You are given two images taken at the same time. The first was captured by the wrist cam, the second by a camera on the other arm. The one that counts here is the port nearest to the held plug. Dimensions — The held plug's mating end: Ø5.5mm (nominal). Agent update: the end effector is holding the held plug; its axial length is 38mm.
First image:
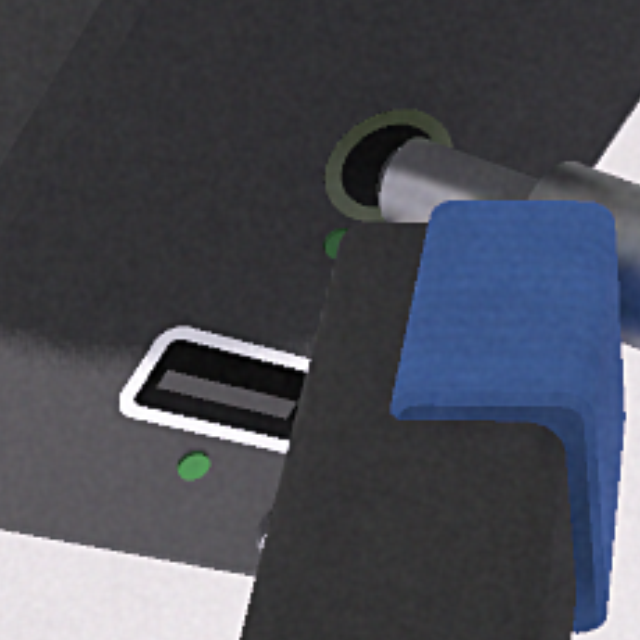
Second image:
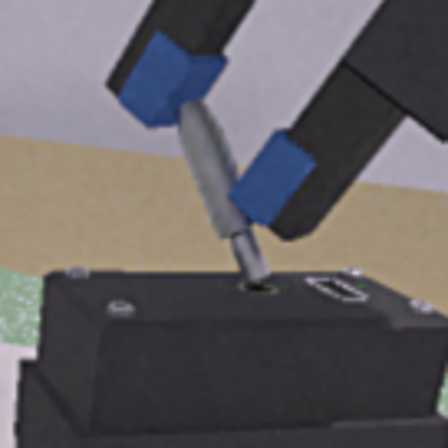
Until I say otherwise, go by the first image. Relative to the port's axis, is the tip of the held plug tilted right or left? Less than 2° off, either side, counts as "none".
left
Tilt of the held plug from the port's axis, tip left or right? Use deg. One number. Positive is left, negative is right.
31
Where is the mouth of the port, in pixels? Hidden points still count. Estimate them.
(389, 165)
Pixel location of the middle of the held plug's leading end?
(396, 177)
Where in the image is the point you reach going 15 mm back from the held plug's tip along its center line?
(608, 255)
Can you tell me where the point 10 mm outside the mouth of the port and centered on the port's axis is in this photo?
(449, 261)
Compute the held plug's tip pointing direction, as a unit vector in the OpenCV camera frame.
[-0.88, -0.29, 0.38]
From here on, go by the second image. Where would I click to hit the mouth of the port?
(258, 288)
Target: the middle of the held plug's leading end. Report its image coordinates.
(259, 282)
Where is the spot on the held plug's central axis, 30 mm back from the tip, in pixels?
(203, 143)
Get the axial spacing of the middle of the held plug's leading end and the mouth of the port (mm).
1.2 mm
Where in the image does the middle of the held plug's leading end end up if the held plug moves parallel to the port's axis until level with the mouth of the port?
(258, 288)
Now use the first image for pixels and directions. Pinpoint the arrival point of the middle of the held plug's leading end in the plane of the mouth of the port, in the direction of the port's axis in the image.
(389, 165)
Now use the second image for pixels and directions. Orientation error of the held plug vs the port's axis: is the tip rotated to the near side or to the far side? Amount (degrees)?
near side, 13°
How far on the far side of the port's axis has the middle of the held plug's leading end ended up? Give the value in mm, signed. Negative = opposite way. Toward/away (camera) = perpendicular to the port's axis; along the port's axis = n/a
0.0
